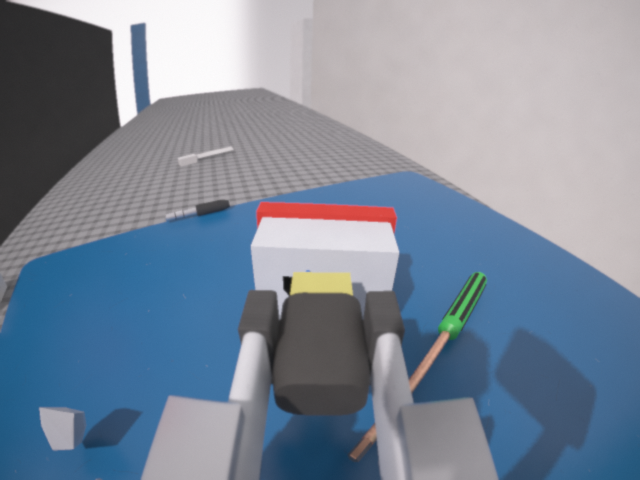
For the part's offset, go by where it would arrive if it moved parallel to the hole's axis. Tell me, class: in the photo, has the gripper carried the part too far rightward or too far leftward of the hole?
It has carried it too far rightward.
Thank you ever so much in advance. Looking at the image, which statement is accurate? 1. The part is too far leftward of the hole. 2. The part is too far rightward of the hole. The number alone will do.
2
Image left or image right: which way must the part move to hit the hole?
Image left
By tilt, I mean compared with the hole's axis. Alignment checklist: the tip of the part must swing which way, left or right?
right
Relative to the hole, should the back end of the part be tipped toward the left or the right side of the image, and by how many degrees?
Toward the left side, 1.6 degrees
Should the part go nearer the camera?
No
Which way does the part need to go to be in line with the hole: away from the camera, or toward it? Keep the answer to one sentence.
It needs to go away from the camera.
